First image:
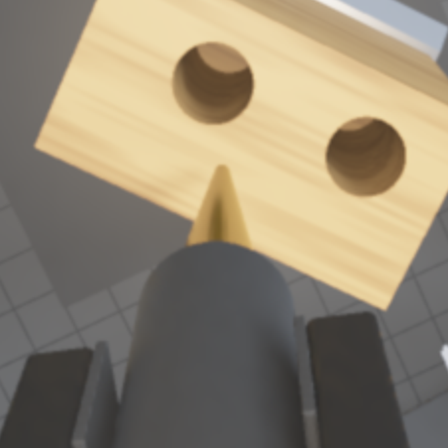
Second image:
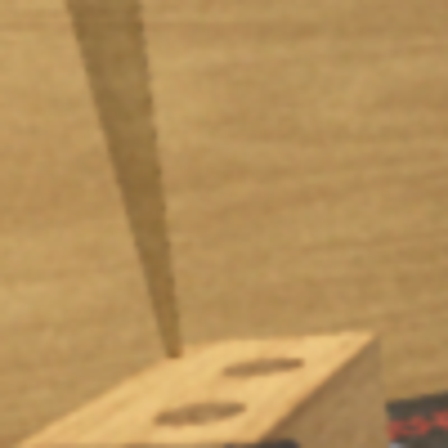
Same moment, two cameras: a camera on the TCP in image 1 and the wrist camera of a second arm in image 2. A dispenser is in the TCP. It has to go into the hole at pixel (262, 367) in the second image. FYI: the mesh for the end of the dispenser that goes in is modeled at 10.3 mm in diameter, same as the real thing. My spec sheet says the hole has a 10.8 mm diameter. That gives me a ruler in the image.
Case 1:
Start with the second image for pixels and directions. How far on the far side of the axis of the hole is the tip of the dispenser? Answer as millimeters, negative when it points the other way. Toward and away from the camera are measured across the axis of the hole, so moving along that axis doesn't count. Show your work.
Tip at (175, 356), hole at (262, 367)
Gap along the axis ≈ 3.3 mm
Pushed straight in, it lands at (178, 381)
Its miss has a component of 3.0 px toward the camera
Scale that way ≈ 1.62 px/mm
Offset = 3.0 / 1.62 = 1.9 mm
So: -1.9
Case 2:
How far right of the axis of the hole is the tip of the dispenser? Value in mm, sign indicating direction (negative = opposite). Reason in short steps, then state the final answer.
Tip at (175, 356), hole at (262, 367)
Gap along the axis ≈ 3.3 mm
Pushed straight in, it lands at (178, 381)
Its miss has a component of 85.4 px left
Scale that way ≈ 7.87 px/mm
Offset = 85.4 / 7.87 = 10.9 mm
So: -10.9
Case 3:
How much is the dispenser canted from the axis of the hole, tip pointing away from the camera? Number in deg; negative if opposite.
2
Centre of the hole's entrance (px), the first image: (213, 83)
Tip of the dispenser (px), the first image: (222, 171)
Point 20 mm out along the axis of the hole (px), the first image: (204, 106)
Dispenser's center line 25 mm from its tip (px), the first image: (220, 225)
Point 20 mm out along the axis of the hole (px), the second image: (243, 209)
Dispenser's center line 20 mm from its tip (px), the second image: (143, 197)
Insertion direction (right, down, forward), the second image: [0.14, 0.95, 0.29]
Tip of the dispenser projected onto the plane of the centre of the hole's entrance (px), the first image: (223, 167)
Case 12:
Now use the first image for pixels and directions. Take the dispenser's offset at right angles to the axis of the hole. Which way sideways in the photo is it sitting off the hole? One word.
right
